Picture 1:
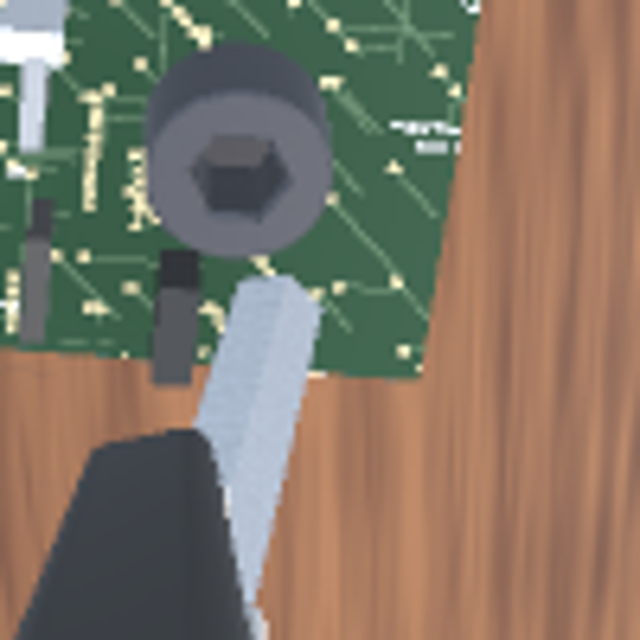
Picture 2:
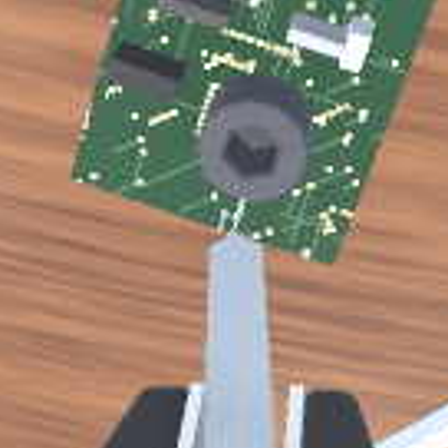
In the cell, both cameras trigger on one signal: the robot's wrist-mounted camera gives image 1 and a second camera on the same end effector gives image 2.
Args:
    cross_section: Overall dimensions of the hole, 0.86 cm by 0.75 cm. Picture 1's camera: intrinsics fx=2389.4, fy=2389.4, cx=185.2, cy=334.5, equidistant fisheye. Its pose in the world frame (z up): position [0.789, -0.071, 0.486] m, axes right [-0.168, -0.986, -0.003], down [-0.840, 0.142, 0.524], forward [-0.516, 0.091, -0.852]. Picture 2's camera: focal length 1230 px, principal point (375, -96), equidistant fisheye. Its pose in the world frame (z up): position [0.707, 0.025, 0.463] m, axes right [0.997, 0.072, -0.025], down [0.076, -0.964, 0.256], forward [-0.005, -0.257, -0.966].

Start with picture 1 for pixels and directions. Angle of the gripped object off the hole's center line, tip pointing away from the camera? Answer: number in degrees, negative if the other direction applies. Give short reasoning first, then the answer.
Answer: Tip at (274, 313)
20 mm back along its center line: (242, 431)
If it were straight, that would be at (282, 458)
The difference has a component of 25.6 px towards the camera
At about 11.56 px/mm, that's 25.6 / 11.56 = 2.2 mm
Its rear end leans asin(2.2 / 20) = 6° that way, so its tip points away from the camera
=> 6
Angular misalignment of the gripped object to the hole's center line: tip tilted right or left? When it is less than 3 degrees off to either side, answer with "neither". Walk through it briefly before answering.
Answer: Tip at (274, 313)
20 mm back along its center line: (242, 431)
If it were straight, that would be at (282, 458)
The difference has a component of 38.8 px left
At about 13.99 px/mm, that's 38.8 / 13.99 = 2.8 mm
Its rear end leans asin(2.8 / 20) = 8° that way, so its tip points right
=> Right
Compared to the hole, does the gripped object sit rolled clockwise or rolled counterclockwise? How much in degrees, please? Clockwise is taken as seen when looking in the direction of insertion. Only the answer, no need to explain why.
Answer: Counterclockwise, 19 degrees
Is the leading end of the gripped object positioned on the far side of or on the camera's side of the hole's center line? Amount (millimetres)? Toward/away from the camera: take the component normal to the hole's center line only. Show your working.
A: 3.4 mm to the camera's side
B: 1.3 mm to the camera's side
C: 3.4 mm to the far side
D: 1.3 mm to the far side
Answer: Picture 1: tip at (274, 313), hole at (237, 178)
Picture 2: tip at (236, 258), hole at (251, 153)
Let g be the gap along the axis, d the offset away from picture 1's camera, and s the offset to the right in picture 1
s ≈ 2.5 mm
In picture 1 it looks 10.8 mm out along the axis: 0.47 g + 0.88 d - 0.01 s = 10.8
In picture 2 it looks 1.5 mm across the axis (right is positive): -1.0 d + 0.08 s = 1.5
Solving: g = 25.5 mm, d = -1.3 mm
=> B
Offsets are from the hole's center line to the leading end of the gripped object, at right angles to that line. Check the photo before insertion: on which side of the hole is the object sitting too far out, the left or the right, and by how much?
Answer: The right, 2.5 mm
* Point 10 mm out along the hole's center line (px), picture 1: (239, 233)
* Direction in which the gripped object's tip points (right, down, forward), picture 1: [0.15, -0.43, 0.89]
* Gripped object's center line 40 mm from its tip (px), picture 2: (239, 418)
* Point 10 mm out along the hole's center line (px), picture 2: (243, 184)
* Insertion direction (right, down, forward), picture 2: [0.02, -0.26, 0.97]
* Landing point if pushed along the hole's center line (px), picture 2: (258, 169)
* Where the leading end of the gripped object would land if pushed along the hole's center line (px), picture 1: (265, 163)
